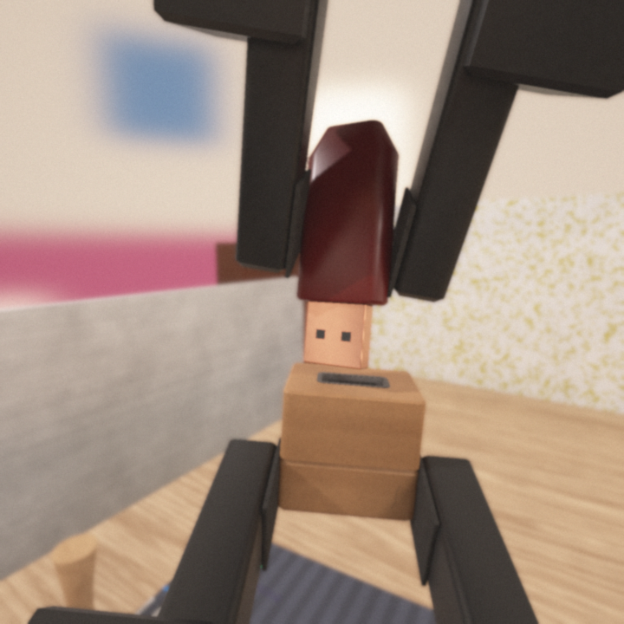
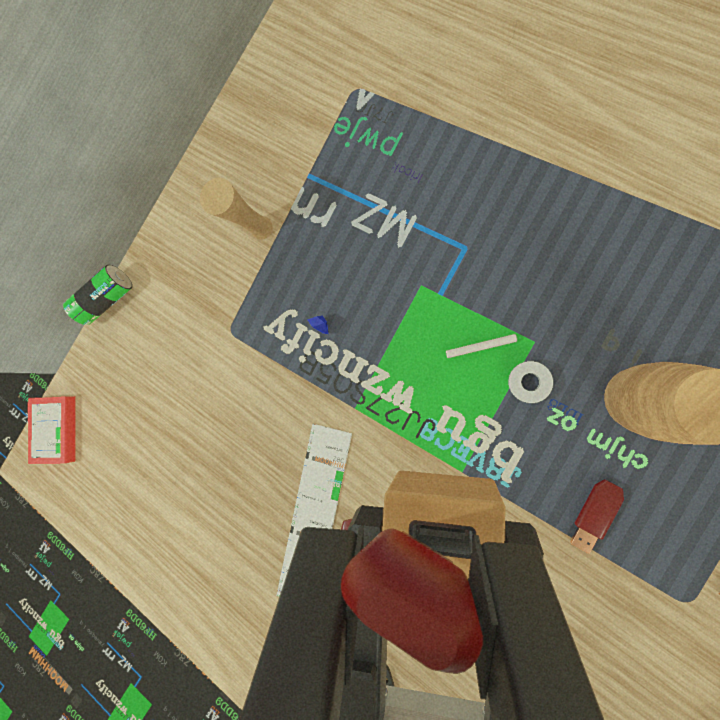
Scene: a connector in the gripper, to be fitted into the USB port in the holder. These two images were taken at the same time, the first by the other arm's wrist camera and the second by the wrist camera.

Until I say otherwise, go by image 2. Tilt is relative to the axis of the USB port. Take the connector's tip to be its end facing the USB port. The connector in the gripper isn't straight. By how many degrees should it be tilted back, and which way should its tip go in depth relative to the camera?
11°, tip toward the camera

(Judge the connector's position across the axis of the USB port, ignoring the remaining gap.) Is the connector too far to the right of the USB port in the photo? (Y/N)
N

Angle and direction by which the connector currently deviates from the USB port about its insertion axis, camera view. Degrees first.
24° clockwise

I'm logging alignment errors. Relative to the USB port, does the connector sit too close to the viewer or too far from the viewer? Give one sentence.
It sits too far from the viewer.

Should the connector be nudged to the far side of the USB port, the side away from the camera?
No

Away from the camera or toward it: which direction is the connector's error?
Away from the camera.

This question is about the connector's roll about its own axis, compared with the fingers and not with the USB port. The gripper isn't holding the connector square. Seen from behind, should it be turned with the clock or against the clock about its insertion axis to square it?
It should be turned against the clock.

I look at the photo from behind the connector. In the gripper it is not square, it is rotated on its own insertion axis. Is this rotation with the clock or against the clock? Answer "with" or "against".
with
